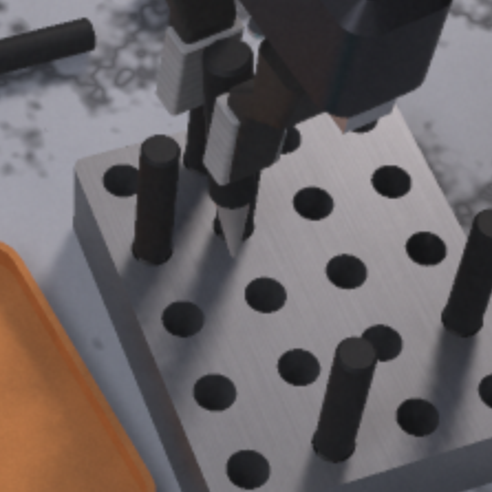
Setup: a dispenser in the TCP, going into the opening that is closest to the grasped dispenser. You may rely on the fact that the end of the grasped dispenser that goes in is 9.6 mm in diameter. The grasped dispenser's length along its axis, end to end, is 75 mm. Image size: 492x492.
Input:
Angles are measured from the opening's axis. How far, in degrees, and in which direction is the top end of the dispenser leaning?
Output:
6° to the left

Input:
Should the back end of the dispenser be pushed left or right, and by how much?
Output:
Right, 6°

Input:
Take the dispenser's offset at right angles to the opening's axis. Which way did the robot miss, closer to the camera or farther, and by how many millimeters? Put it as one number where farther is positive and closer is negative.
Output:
-7.1 mm
